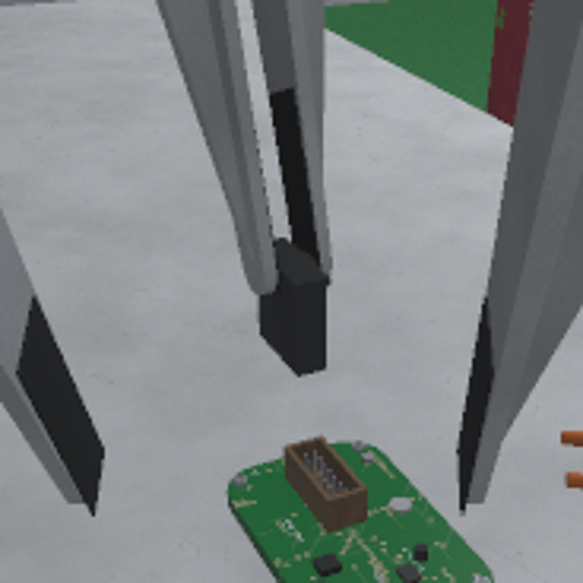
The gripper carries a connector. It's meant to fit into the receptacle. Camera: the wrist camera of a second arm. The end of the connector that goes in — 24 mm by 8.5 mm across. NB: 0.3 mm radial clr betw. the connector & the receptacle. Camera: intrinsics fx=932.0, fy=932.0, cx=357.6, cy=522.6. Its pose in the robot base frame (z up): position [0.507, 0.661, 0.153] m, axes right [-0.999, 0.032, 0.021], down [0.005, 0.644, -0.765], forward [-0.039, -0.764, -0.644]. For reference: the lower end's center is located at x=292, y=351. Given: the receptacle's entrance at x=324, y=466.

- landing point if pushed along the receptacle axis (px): x=294, y=446

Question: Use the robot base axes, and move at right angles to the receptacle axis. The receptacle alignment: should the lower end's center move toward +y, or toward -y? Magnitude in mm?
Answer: +y, 9.3 mm

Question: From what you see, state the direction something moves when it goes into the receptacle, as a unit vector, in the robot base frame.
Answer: [0.00, 0.00, -1.00]

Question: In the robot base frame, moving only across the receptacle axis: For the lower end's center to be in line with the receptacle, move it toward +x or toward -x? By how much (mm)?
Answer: -x, 8.2 mm

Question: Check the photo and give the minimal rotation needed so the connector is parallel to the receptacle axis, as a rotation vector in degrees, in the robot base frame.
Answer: [0, 0, 0]

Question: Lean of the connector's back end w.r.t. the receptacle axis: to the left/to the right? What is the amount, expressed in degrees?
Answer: 0 deg

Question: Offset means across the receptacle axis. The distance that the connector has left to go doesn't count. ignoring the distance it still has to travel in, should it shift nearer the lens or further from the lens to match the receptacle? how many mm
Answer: nearer the lens, 9.4 mm

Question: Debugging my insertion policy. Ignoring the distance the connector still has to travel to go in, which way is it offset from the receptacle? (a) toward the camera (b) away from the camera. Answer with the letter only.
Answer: b
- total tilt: 0 deg
